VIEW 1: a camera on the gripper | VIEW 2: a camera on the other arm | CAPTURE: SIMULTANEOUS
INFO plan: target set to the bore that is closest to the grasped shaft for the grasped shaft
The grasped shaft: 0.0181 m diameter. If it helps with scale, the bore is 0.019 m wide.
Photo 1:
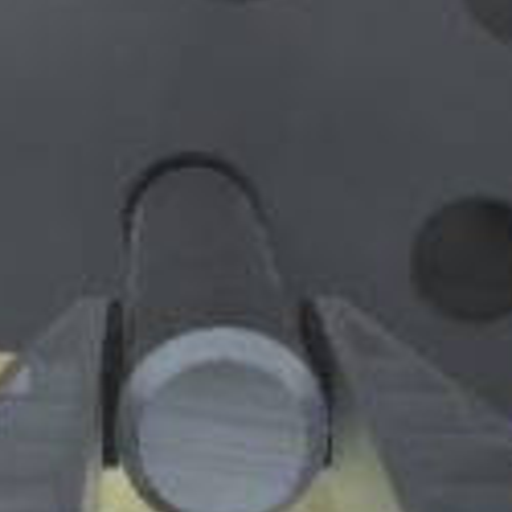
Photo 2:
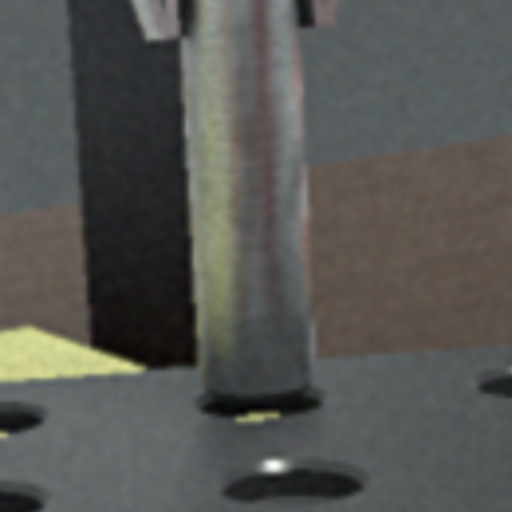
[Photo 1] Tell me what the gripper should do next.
It's lined up and straight, so push it straight in.
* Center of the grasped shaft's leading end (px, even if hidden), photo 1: (193, 224)
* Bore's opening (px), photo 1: (192, 221)
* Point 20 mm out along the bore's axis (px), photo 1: (196, 254)
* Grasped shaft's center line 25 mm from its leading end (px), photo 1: (199, 266)
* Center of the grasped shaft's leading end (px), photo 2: (259, 392)
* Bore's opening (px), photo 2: (260, 400)
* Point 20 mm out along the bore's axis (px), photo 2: (254, 275)
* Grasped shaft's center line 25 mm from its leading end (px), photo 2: (250, 235)
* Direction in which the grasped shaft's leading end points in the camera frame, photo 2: [0.06, 0.98, 0.17]
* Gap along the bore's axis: 1.3 mm
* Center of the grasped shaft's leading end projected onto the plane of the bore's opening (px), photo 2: (259, 400)
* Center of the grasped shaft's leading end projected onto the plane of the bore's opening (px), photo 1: (193, 222)
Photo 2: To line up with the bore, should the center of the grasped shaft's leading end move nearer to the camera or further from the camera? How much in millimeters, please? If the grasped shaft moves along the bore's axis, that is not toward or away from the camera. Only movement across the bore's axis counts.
Nearer, 0.1 mm
